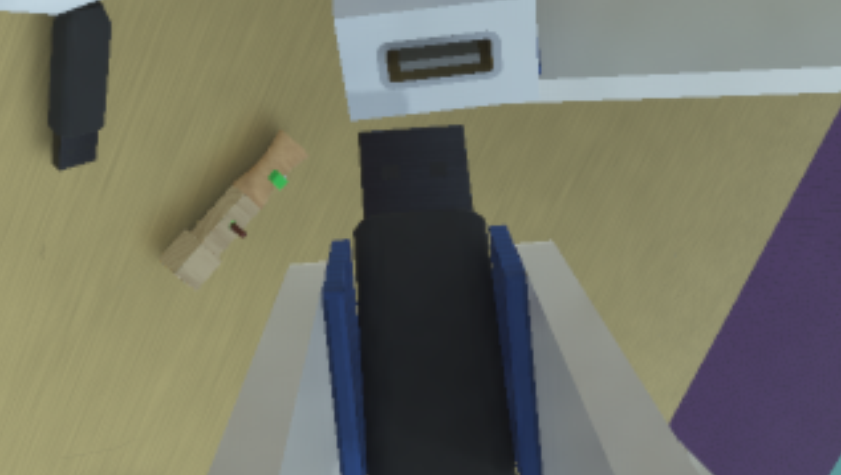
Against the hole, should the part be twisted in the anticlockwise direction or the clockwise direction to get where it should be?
anticlockwise
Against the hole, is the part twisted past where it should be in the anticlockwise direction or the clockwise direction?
clockwise
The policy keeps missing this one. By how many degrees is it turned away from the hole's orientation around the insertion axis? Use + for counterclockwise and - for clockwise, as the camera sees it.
-4°
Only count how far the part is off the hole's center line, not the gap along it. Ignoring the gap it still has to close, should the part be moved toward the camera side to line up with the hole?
Yes
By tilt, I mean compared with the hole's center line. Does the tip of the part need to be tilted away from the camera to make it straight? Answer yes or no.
yes
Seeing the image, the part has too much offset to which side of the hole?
The left
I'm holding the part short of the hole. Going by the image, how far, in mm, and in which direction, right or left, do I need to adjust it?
4.3 mm, right
